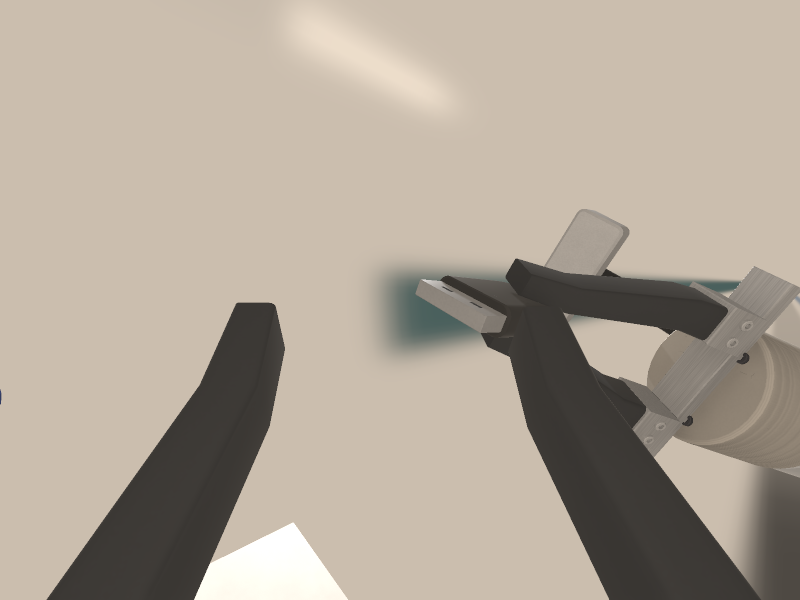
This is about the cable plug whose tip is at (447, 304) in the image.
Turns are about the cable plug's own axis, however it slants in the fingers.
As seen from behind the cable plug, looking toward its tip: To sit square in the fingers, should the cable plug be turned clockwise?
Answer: no

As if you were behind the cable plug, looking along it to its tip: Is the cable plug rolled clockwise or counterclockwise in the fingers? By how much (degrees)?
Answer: 10° clockwise

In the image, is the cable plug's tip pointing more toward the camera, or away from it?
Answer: toward

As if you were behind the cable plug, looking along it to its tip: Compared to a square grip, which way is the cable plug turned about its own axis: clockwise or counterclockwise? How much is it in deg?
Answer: 10° clockwise

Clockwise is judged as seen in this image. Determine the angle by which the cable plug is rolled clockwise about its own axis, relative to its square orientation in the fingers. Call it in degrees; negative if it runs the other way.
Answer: -10
